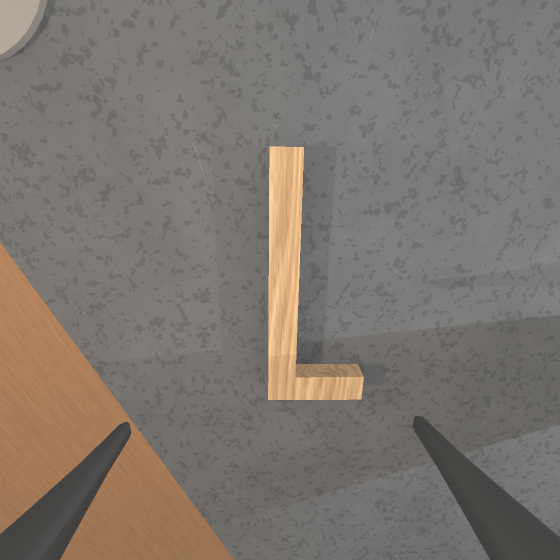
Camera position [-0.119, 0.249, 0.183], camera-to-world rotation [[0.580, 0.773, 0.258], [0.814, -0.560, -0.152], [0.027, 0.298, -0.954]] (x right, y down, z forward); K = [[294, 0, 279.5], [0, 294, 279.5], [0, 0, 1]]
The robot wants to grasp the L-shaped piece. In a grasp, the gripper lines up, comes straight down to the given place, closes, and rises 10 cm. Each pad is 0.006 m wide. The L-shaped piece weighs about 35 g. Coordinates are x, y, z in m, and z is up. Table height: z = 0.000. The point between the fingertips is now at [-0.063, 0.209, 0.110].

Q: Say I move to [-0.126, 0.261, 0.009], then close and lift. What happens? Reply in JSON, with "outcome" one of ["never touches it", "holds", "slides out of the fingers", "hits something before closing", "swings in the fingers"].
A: {"outcome": "holds"}

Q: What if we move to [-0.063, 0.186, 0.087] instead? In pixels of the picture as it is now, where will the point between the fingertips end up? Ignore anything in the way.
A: [226, 408]

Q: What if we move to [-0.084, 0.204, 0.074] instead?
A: [234, 329]

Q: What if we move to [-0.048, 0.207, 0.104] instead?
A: [294, 443]

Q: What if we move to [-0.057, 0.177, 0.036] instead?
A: [232, 359]

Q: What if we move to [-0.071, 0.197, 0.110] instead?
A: [228, 426]

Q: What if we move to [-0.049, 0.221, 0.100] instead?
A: [325, 411]

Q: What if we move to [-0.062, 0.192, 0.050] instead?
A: [247, 352]

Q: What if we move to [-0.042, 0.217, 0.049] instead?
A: [309, 352]
